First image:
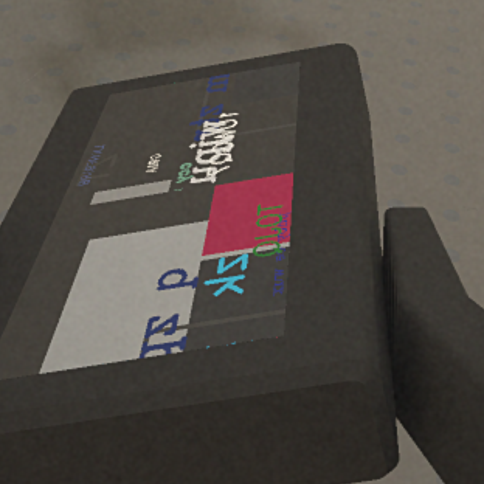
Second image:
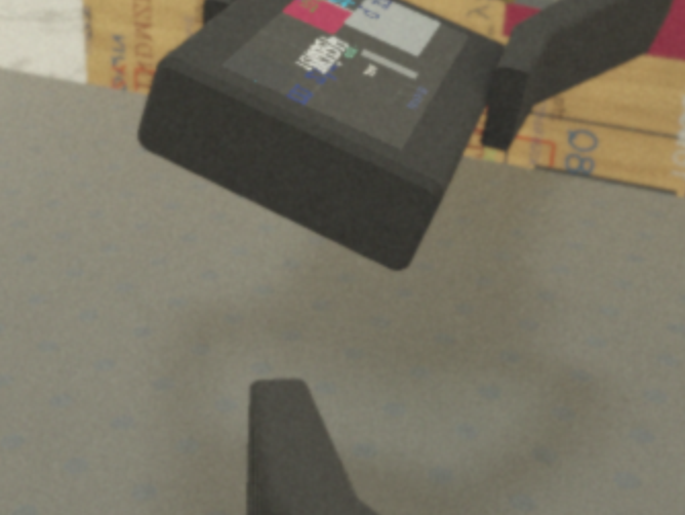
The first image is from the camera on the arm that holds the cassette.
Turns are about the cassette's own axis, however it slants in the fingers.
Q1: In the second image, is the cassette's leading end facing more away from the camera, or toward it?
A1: toward

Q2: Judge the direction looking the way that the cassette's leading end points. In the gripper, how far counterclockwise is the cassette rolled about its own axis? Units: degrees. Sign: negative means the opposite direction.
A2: +11

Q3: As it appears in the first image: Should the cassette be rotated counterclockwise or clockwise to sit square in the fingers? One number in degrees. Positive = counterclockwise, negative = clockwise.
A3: -11

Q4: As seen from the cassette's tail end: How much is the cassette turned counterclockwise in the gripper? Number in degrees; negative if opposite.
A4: +11
